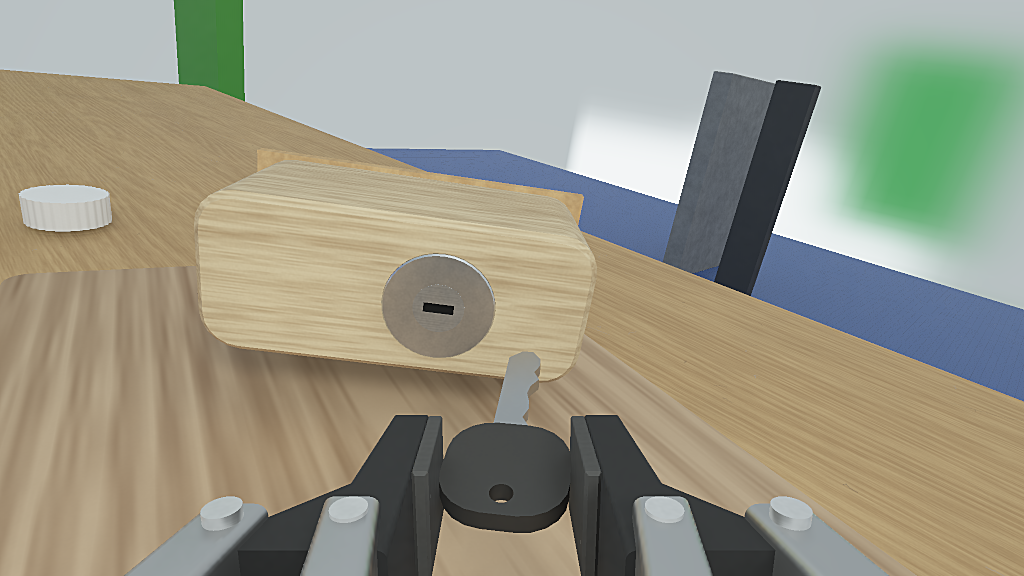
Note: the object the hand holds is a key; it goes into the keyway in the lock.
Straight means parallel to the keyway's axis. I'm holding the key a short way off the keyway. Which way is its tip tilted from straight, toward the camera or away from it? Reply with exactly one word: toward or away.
toward

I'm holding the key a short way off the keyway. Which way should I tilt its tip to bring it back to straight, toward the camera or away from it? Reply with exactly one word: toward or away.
away

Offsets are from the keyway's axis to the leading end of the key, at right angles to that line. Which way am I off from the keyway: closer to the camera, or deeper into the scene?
Deeper into the scene.

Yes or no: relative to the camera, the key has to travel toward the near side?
Yes

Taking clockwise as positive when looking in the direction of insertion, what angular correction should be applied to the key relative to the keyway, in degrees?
8.1°

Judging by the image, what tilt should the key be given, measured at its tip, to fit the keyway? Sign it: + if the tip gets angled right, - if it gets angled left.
-9.1°

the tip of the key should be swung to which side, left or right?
left

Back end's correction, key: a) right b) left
a

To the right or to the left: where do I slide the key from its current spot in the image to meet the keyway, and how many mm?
To the left, 23.0 mm

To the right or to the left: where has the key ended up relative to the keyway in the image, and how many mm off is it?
To the right, 23.0 mm
